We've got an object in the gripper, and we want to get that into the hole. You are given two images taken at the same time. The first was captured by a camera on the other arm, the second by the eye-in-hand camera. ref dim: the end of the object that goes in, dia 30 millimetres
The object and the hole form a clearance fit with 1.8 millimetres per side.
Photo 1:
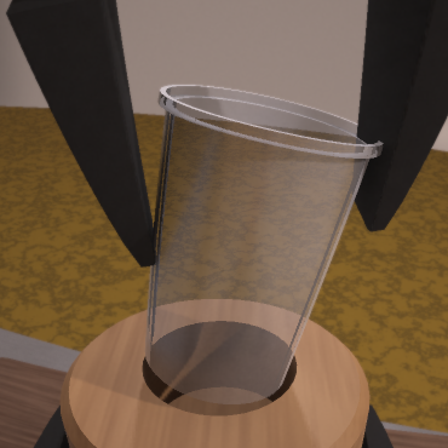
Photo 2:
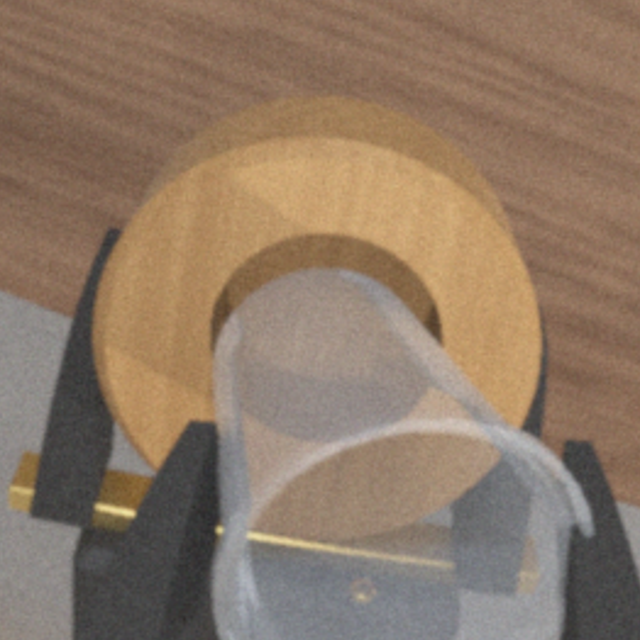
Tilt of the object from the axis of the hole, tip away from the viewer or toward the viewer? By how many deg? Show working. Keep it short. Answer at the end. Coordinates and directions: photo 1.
If it were straight, the object would be seen about 53° from end-on
It's seen about 56° from end-on
Its back end leans 56 - 53 = 3° away from the viewer, so its tip points toward the viewer
Answer: Toward, 3°
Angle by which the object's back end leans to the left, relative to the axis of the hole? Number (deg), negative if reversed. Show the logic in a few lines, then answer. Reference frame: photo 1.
Tip at (215, 357)
50 mm back along its center line: (270, 122)
If it were straight, that would be at (212, 118)
The difference has a component of 58.6 px to the right
At about 5.8 px/mm, that's 58.6 / 5.8 = 10.1 mm
Its back end leans asin(10.1 / 50) = 12° that way, so its tip points to the left
Answer: -12
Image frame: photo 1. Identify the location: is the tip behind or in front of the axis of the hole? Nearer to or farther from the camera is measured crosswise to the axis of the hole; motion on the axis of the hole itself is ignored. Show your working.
Photo 1: tip at (215, 357), hole at (219, 363)
Photo 2: tip at (318, 366), hole at (326, 342)
Let g be the gap along the axis, d the offset away from photo 1's camera, and s the offset to the right in photo 1
s ≈ -0.7 mm
In photo 1 it looks 1.1 mm out along the axis: 0.79 g + 0.61 d = 1.1
In photo 2 it looks 3.5 mm out along the axis: 0.44 g - 0.9 d + 0.04 s = 3.5
Solving: g = 3.2 mm, d = -2.4 mm
Answer: In front
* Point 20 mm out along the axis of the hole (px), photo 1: (217, 282)
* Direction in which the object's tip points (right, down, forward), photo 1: [-0.23, 0.89, 0.40]
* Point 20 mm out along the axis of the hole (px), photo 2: (322, 410)
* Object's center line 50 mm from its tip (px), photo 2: (405, 576)
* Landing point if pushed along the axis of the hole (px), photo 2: (319, 356)
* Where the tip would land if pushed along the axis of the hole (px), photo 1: (216, 369)
